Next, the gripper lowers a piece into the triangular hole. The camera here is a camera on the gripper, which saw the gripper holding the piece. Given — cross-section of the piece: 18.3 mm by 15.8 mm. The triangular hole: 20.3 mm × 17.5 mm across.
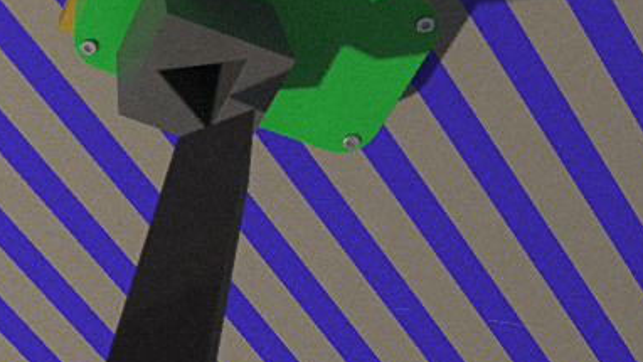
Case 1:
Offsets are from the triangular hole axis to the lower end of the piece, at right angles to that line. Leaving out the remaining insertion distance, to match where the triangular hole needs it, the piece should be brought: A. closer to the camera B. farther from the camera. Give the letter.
A
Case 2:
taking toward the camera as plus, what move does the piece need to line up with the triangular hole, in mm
+4 mm
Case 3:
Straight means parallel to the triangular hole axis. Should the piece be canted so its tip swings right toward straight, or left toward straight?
Left
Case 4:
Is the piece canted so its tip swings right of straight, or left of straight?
Right
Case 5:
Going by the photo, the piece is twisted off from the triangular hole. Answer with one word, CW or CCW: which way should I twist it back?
CW
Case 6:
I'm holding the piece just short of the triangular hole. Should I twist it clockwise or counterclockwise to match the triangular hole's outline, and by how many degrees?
Clockwise, 22.0 degrees.
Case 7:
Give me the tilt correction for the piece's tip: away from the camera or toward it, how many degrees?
Toward the camera, 4.3°
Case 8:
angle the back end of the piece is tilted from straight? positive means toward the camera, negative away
+4.3°
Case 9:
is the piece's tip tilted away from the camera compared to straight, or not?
yes
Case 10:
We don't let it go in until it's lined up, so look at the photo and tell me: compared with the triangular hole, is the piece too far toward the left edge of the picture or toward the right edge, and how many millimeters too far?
Toward the right edge, 2 mm
